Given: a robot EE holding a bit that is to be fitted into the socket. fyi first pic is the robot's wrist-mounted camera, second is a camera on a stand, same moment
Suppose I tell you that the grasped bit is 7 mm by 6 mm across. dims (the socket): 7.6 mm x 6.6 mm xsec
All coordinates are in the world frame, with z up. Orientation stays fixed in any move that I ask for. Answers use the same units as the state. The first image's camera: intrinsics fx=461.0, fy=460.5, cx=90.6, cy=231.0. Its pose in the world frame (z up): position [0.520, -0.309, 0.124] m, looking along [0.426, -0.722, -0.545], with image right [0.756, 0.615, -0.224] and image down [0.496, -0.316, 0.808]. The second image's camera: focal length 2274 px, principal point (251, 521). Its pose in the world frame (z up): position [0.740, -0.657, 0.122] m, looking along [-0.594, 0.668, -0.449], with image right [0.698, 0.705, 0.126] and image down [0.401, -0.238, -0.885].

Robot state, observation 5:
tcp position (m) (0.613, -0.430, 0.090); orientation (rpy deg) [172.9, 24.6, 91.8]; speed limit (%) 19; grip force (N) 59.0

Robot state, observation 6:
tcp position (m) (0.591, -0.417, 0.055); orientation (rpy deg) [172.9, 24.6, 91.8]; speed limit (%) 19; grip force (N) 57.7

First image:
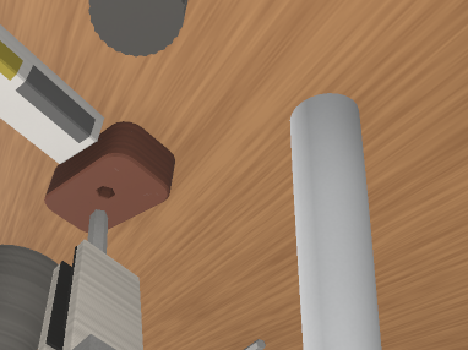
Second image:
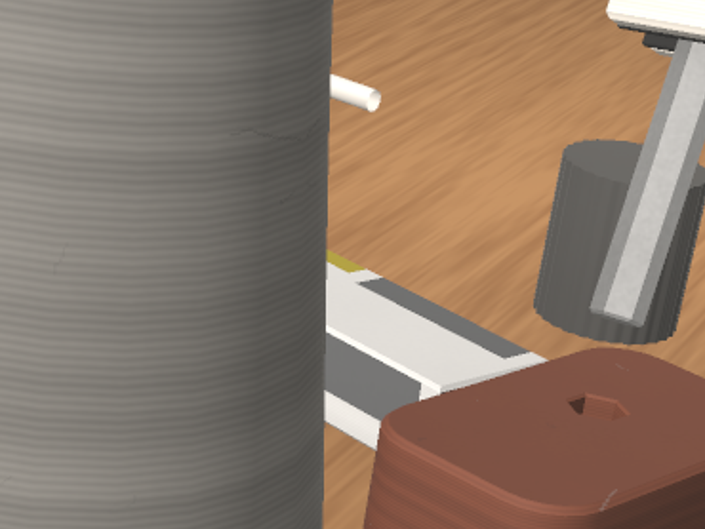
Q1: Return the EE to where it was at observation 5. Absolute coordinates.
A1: (0.613, -0.430, 0.090)

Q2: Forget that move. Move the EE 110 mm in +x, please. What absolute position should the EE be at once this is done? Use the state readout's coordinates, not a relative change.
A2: (0.701, -0.417, 0.055)
